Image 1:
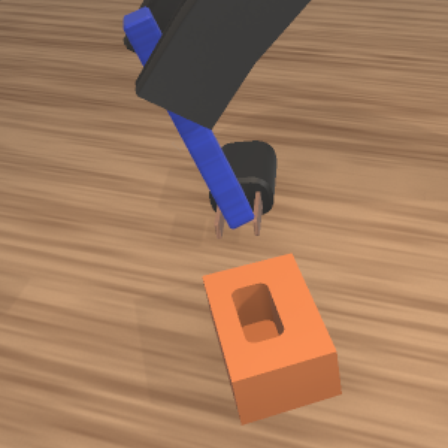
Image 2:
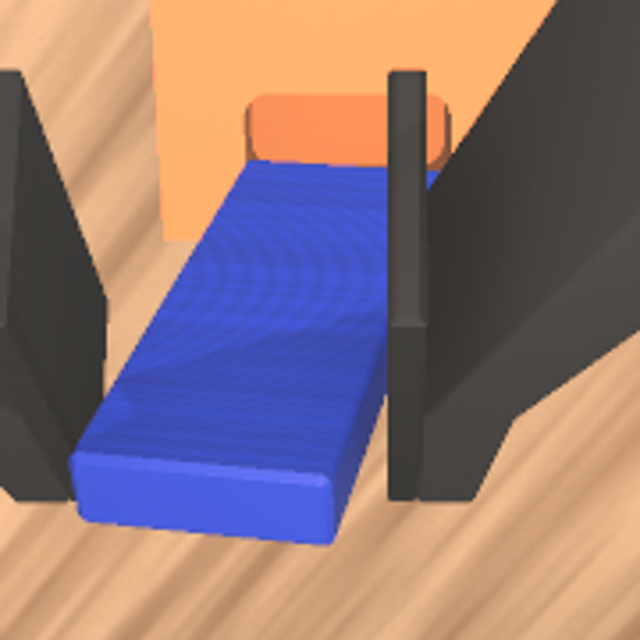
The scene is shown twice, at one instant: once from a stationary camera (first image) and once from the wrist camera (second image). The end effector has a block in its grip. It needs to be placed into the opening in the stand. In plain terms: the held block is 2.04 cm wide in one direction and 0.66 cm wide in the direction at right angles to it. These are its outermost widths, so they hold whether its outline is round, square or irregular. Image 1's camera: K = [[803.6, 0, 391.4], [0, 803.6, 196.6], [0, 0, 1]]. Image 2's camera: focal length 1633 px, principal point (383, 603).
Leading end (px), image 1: (238, 211)
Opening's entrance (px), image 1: (257, 311)
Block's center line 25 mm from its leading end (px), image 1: (192, 125)
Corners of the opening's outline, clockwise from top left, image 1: (229, 290), (266, 281), (286, 334), (247, 345)
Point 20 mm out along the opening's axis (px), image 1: (246, 253)
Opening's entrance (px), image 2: (347, 140)
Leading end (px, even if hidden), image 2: (346, 193)
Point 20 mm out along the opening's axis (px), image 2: (347, 170)
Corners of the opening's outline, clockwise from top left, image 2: (242, 93), (451, 93), (450, 185), (246, 186)
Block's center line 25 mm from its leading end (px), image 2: (287, 317)
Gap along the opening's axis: 33.2 mm
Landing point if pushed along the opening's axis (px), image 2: (346, 140)
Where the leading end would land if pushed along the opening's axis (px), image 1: (257, 311)
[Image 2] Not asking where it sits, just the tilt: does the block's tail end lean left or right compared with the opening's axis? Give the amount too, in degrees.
12° left
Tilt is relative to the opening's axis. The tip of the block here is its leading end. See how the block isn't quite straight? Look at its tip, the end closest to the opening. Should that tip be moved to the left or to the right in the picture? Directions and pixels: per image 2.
Left
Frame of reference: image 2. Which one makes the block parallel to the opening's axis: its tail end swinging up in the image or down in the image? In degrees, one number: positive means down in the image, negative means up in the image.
-15
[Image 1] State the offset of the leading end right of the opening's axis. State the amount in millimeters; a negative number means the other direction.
0.0
